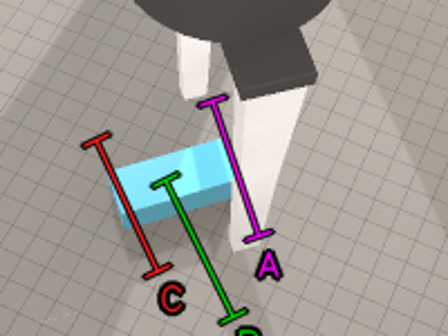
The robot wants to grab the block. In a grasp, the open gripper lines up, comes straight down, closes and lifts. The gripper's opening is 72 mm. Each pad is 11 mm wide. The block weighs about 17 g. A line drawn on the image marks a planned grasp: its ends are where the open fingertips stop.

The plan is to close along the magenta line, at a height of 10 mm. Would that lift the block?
Yes
